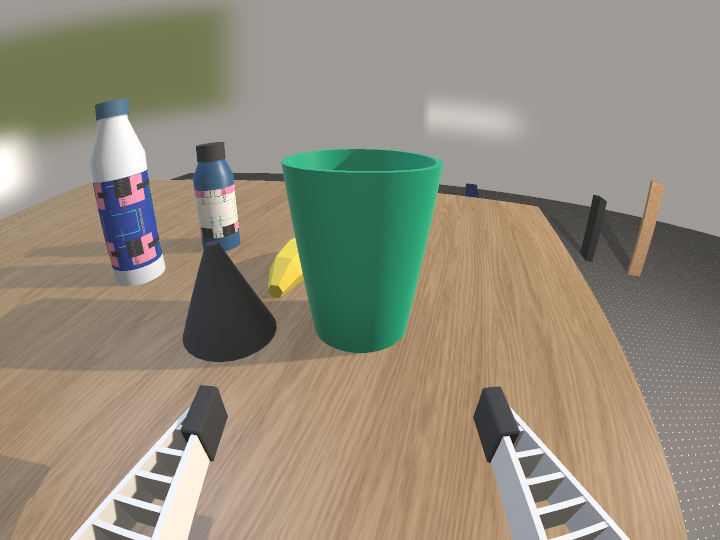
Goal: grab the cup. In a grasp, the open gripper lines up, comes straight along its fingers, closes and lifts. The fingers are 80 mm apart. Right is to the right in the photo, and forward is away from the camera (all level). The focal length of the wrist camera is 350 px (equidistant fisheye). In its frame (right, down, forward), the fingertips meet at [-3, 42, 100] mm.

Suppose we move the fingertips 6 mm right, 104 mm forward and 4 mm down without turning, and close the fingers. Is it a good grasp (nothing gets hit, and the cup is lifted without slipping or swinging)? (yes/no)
yes
